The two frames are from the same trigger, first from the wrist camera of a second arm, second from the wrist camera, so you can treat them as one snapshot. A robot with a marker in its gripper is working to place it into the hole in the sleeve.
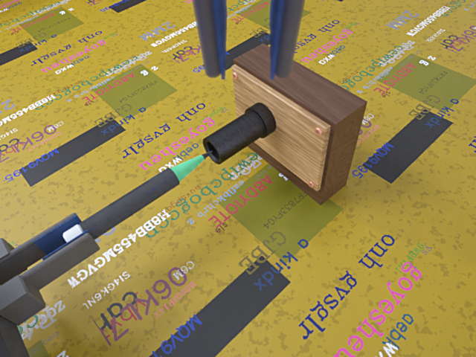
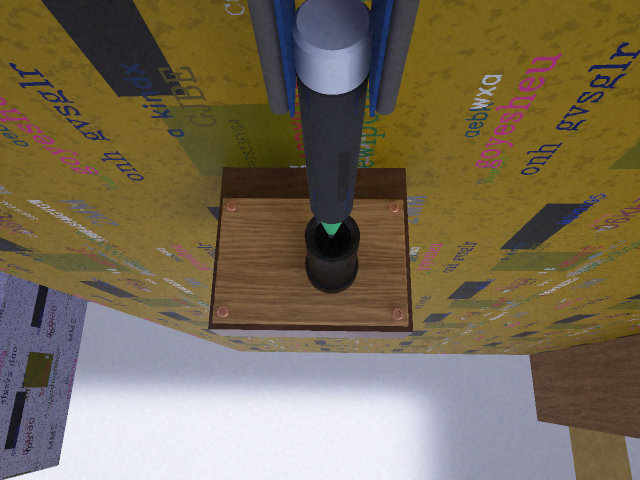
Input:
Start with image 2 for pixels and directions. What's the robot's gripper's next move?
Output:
It's lined up and straight, so push it straight in.
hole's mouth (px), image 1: (211, 151)
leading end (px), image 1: (211, 151)
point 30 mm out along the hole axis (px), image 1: (178, 173)
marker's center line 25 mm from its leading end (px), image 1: (184, 169)
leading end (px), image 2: (331, 236)
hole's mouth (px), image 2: (332, 235)
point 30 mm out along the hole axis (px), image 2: (332, 207)
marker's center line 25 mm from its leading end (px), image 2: (331, 213)
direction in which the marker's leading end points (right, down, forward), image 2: [0.02, 0.31, 0.95]
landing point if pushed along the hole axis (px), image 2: (331, 236)
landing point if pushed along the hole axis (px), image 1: (212, 151)
